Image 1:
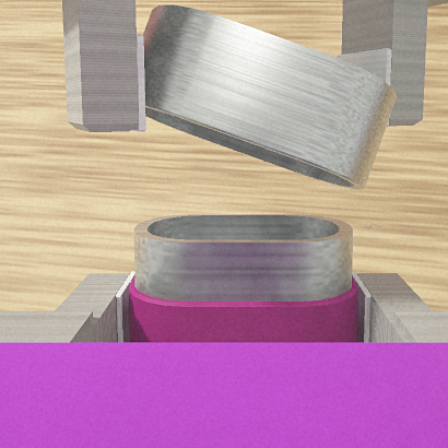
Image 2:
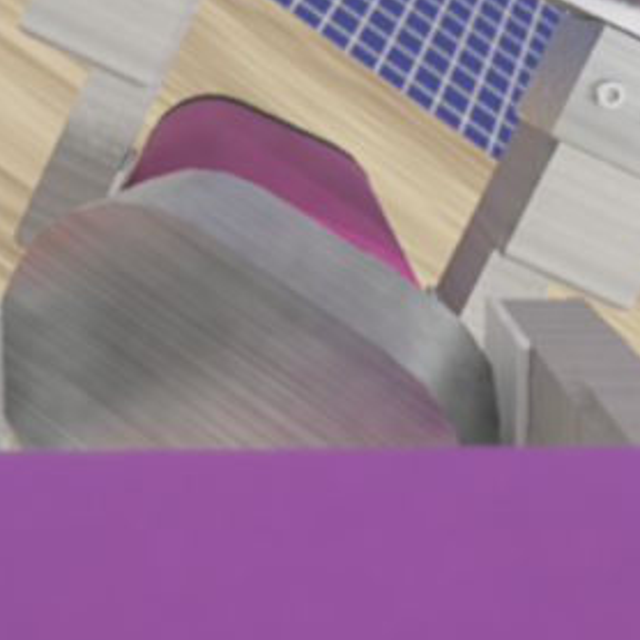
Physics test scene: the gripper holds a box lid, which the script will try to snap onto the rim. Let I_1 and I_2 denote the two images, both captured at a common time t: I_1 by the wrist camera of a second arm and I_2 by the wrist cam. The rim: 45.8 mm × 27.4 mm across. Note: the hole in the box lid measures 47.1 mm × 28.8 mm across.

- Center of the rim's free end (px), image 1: (243, 226)
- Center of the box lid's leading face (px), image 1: (241, 147)
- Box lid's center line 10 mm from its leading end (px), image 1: (258, 100)
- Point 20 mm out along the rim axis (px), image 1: (243, 132)
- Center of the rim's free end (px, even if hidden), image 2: (259, 338)
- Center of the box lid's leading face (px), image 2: (279, 361)
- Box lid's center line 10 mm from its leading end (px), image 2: (246, 393)
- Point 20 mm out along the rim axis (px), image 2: (261, 401)
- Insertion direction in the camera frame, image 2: [-0.01, -0.11, 0.99]
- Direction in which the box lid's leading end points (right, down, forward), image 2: [0.36, -0.09, 0.93]
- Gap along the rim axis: 17.1 mm
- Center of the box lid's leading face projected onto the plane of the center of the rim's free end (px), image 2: (276, 312)
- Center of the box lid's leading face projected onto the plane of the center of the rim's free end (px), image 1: (241, 230)
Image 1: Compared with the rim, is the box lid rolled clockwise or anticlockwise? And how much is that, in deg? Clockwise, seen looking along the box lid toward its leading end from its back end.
2° clockwise
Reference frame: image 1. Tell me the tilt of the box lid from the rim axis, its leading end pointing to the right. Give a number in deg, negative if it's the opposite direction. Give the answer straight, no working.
-20
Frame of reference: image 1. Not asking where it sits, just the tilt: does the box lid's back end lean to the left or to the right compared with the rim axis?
Right
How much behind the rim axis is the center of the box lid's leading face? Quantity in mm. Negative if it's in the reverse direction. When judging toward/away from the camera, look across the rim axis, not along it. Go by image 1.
-4.0
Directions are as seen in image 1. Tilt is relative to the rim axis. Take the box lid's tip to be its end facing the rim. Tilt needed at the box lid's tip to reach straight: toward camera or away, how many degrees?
Away, 9°
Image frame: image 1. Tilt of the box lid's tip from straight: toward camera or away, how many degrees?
Toward, 9°
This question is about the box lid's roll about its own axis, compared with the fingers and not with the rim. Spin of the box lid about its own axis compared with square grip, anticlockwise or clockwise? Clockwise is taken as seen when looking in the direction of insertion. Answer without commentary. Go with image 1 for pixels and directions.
Clockwise
